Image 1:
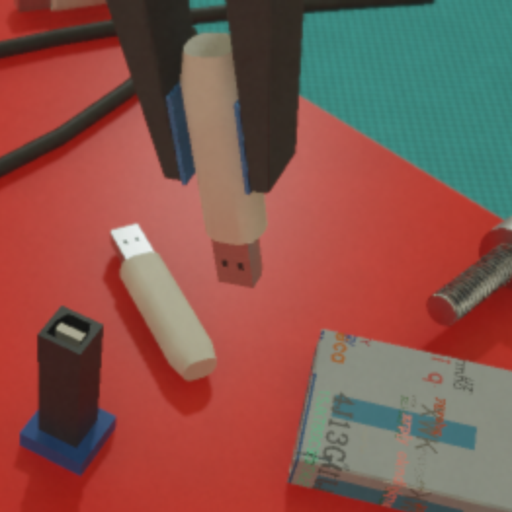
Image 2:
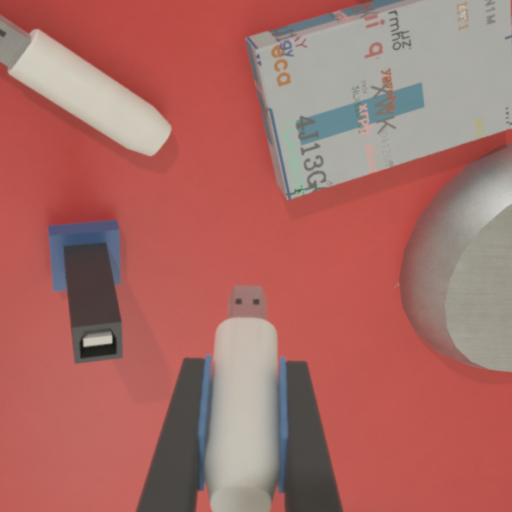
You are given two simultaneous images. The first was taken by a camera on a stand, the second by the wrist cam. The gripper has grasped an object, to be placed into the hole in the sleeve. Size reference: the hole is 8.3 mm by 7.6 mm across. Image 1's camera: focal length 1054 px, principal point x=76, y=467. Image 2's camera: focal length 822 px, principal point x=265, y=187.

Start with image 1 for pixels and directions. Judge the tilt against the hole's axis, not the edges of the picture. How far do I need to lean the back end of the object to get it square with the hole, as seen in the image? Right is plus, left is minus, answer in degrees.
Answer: 15°

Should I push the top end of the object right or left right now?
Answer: Right

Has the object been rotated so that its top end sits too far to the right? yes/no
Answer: no

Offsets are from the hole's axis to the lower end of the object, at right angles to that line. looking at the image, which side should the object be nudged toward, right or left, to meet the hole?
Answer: left

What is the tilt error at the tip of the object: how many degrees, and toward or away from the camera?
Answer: 4° toward the camera

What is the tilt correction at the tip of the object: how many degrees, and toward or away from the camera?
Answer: 4° away from the camera

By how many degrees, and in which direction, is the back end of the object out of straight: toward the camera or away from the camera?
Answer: 4°, away from the camera

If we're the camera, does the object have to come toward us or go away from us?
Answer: toward us
